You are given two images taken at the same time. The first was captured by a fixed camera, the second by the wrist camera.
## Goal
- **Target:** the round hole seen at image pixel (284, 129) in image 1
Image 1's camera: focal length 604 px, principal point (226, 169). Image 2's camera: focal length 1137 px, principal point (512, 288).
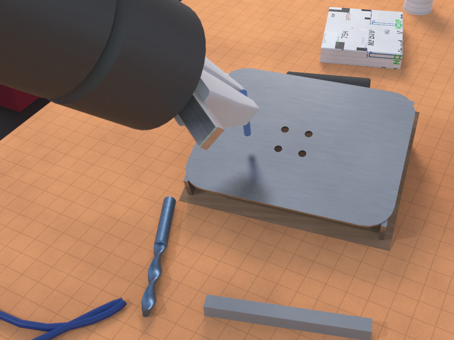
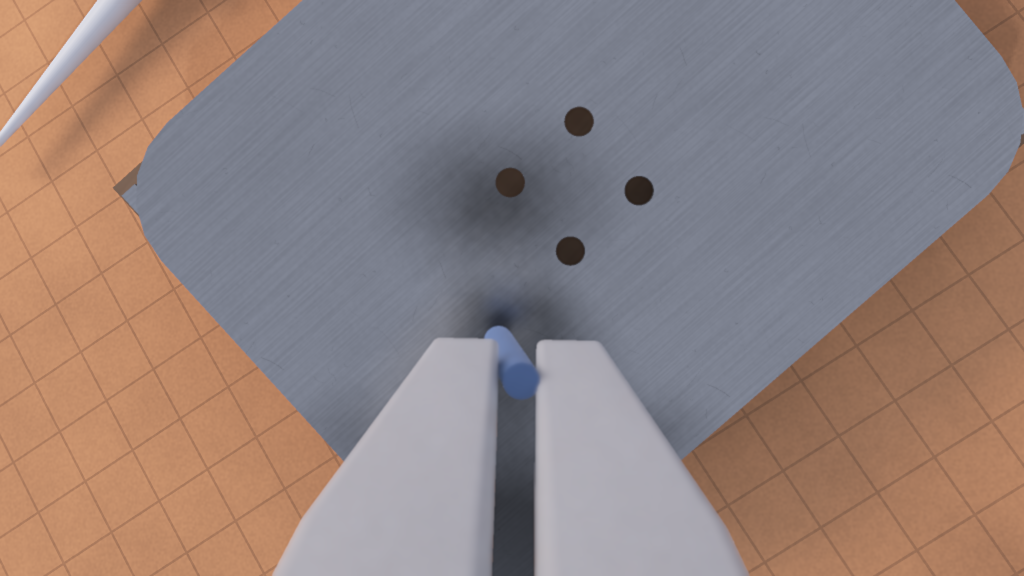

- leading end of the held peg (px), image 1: (247, 133)
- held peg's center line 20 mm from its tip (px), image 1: (245, 114)
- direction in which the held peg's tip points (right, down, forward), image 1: [0.09, 0.50, 0.86]
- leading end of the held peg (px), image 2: (498, 340)
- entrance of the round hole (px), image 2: (510, 182)
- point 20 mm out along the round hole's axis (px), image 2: (511, 180)
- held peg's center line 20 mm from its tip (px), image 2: (508, 358)
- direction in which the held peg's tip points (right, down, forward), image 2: [-0.08, -0.08, 0.99]
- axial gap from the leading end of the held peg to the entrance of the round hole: 13.2 mm
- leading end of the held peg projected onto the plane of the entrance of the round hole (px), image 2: (498, 330)
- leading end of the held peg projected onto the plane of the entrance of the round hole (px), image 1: (249, 145)
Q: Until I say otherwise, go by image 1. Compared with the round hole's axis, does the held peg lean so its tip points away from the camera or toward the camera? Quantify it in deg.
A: 4 degrees away
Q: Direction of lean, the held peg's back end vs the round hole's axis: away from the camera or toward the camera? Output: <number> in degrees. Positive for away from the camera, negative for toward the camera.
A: -4
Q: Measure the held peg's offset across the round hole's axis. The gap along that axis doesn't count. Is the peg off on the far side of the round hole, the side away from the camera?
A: No
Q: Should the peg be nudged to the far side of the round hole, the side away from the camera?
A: Yes
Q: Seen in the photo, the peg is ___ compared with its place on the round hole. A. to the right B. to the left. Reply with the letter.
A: B
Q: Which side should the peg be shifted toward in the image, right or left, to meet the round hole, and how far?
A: Right, 23.1 mm
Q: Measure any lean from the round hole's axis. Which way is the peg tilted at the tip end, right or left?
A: Left
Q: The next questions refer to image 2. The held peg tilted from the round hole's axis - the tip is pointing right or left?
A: left
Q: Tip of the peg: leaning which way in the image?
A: Left
